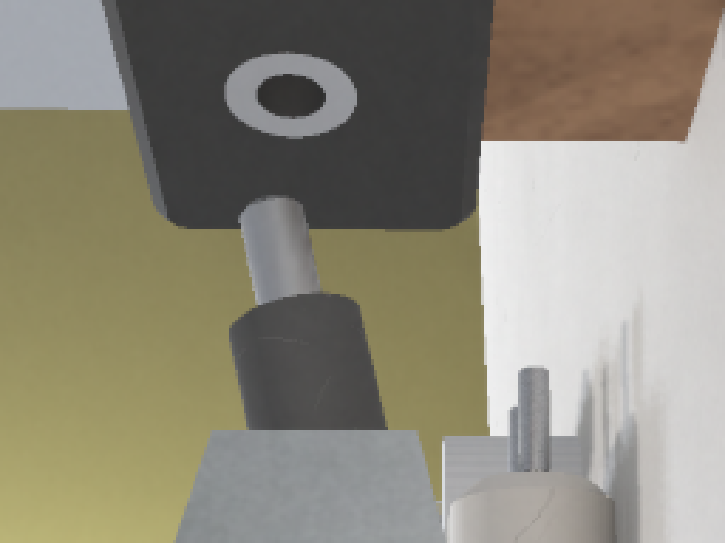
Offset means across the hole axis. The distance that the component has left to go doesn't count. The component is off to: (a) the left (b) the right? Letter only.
a

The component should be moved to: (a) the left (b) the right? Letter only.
b

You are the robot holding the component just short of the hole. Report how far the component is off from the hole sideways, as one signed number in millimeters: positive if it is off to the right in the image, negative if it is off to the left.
-1.4 mm

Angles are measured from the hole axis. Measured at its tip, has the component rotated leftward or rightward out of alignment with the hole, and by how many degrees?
Leftward, 13°

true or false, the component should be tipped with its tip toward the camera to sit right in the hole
false

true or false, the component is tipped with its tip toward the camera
true

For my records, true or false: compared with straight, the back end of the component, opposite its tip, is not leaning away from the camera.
False
